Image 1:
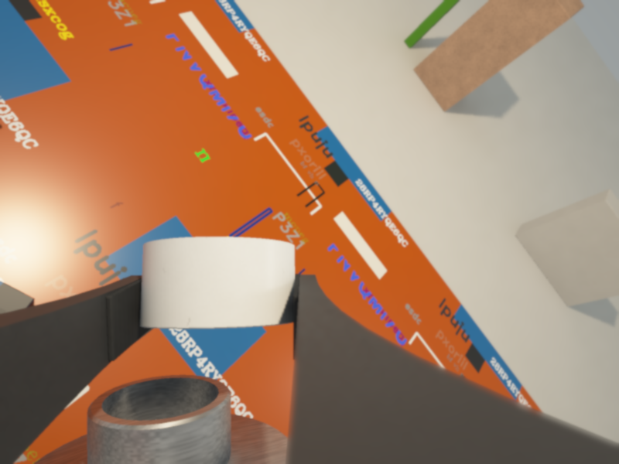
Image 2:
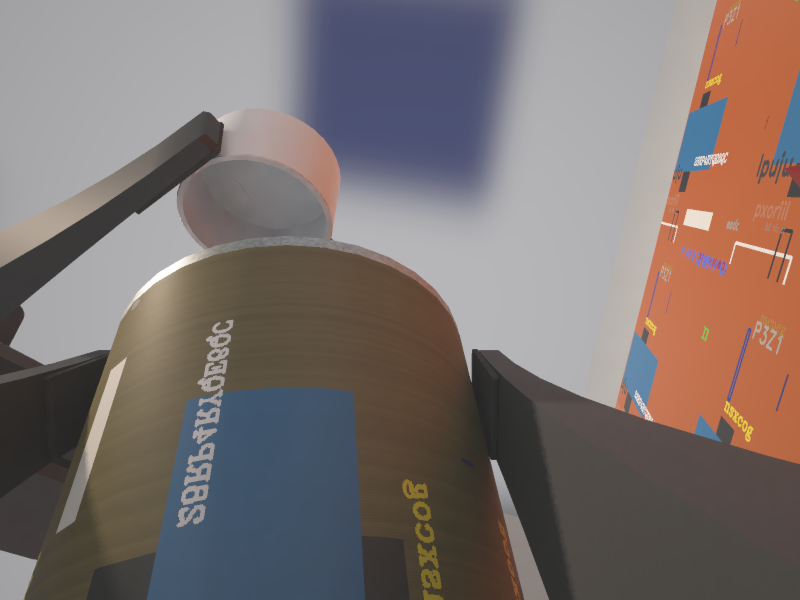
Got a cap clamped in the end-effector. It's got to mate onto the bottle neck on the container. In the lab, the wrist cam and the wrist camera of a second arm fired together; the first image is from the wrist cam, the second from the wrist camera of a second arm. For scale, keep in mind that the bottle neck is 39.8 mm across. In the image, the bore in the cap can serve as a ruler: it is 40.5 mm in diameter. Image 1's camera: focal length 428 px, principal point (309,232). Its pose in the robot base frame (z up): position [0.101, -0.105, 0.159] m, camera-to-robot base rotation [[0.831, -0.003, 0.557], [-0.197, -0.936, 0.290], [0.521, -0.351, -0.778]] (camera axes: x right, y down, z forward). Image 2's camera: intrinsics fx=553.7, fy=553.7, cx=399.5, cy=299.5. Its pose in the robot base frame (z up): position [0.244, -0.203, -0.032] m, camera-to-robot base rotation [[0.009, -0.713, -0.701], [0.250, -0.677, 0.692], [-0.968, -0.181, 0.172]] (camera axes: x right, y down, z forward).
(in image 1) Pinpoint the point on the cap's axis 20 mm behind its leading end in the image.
(221,255)
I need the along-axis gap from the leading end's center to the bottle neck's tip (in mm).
22.0 mm
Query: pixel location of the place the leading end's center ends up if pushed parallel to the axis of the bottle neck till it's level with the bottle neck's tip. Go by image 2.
(248,271)
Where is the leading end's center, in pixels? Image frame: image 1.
(220,323)
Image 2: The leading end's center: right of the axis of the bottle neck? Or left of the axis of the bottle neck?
left
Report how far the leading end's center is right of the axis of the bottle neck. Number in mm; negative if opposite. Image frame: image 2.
-13.7
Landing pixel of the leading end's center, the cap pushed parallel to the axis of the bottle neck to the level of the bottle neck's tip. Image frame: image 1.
(220,398)
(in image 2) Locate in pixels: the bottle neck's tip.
(299,305)
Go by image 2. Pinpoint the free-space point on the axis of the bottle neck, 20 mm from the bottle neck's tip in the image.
(300,258)
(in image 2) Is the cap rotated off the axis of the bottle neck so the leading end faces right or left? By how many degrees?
left, 6.6°
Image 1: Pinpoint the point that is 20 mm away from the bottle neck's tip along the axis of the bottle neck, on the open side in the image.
(162,328)
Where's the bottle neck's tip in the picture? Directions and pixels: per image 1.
(162,396)
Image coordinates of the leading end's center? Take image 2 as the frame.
(255,220)
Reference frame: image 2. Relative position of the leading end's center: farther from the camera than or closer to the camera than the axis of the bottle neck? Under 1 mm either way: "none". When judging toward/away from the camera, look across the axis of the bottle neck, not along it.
closer
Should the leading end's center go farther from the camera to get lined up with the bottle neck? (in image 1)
yes
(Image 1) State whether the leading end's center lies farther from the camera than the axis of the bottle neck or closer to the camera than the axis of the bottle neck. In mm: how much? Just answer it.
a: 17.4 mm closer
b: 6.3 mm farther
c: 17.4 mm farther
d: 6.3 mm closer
d
